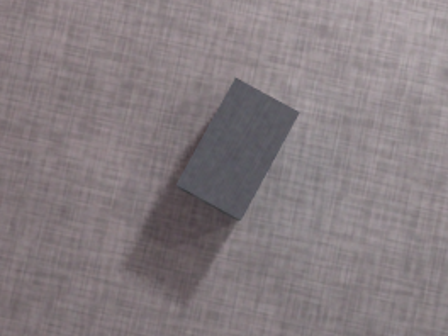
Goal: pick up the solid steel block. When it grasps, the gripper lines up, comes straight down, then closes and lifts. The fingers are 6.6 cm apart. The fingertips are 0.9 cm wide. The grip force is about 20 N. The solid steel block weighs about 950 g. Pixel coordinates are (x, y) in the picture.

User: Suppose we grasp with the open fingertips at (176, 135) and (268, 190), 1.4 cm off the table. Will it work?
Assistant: Yes
